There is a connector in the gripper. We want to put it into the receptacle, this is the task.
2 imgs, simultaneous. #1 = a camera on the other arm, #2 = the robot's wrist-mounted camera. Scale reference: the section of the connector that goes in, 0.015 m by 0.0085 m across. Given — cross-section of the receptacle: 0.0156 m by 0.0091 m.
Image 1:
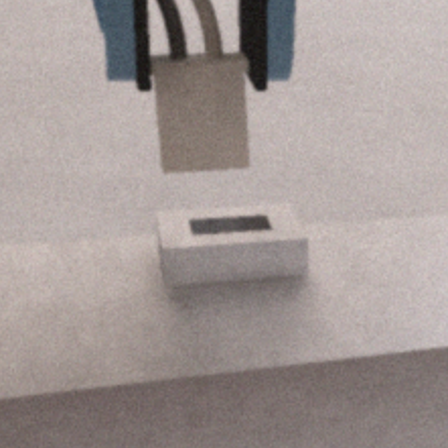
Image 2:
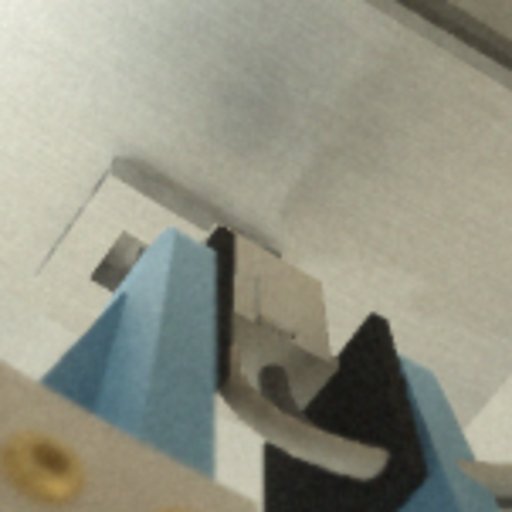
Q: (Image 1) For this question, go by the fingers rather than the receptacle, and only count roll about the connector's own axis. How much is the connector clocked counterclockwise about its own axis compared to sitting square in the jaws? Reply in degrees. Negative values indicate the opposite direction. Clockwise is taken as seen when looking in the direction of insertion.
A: -0.8

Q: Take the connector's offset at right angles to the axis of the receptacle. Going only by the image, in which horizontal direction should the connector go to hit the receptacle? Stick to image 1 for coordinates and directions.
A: Rightward

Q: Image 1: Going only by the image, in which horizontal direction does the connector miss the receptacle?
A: Leftward

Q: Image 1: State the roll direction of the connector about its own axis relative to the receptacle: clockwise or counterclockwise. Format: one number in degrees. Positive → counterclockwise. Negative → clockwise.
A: -0.8

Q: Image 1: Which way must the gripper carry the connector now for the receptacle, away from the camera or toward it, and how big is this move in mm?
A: Away from the camera, 15.2 mm.

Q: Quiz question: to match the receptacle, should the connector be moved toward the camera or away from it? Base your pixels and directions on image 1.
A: Away from it

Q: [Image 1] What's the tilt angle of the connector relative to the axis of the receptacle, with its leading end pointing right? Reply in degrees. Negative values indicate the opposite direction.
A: +1.6

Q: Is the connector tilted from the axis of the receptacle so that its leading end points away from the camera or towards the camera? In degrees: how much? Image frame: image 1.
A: 2.1° towards
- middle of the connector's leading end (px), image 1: (205, 165)
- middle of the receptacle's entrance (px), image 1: (230, 224)
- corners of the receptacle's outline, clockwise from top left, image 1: (188, 219), (266, 214), (272, 229), (192, 235)
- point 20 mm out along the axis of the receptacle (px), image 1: (227, 128)
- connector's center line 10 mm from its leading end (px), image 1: (201, 111)
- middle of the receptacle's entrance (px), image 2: (154, 283)
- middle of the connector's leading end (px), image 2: (249, 277)
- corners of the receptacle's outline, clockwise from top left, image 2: (123, 230), (220, 287), (184, 334), (88, 278)
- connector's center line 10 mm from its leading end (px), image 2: (248, 318)
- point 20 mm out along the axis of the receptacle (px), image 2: (139, 352)
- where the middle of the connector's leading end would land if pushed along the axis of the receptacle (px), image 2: (249, 223)
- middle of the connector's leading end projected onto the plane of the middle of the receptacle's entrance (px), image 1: (208, 253)

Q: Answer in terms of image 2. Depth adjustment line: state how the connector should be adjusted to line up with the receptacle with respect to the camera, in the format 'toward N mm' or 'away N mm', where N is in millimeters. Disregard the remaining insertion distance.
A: away 10.6 mm
